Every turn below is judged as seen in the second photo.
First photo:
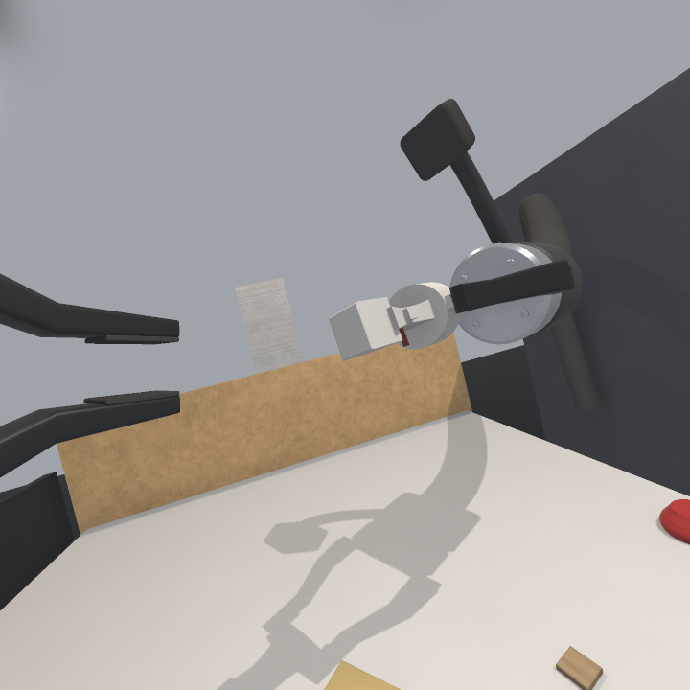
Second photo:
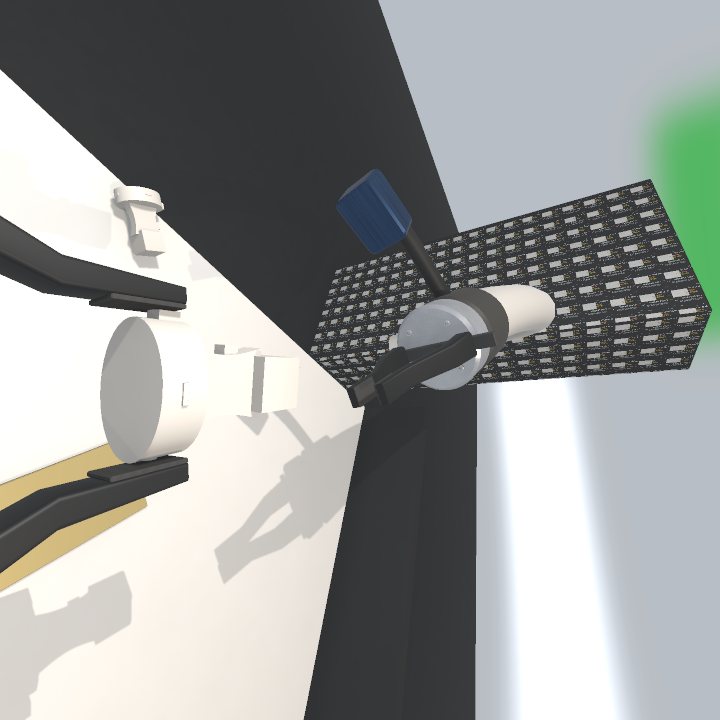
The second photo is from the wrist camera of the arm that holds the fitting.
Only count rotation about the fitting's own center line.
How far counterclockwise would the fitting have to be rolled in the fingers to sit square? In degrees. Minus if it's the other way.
7
